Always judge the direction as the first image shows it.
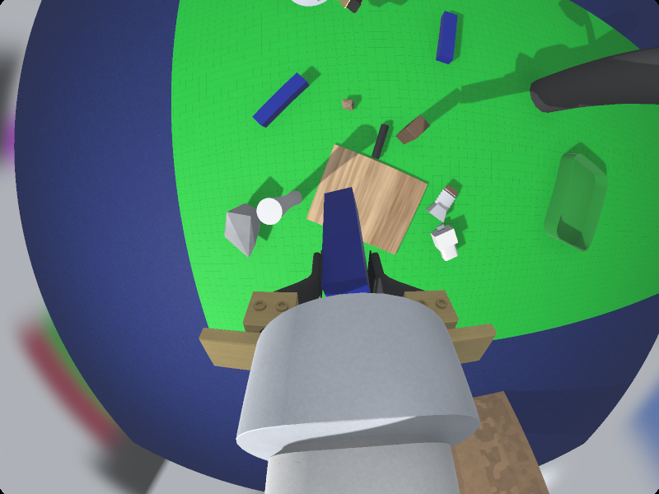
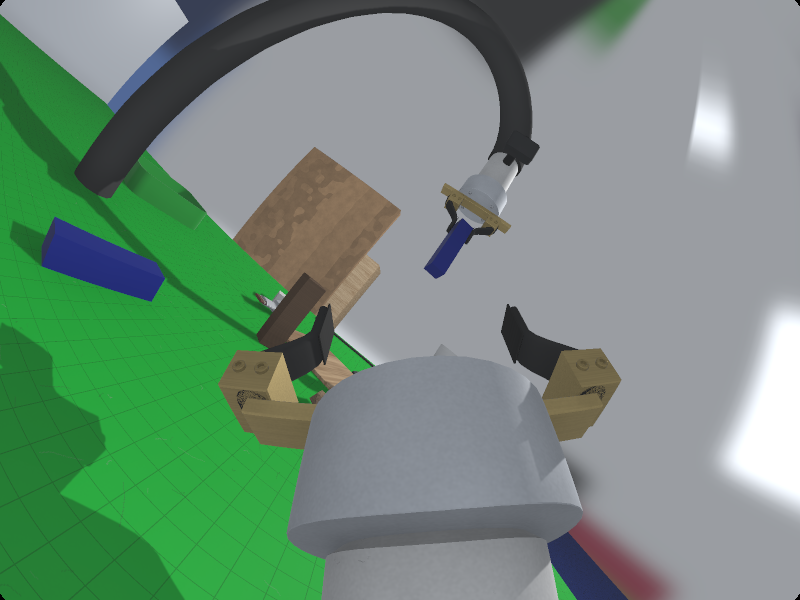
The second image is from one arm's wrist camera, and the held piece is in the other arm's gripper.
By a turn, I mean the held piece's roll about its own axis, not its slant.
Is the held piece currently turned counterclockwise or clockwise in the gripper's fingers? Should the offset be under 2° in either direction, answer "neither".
Counterclockwise
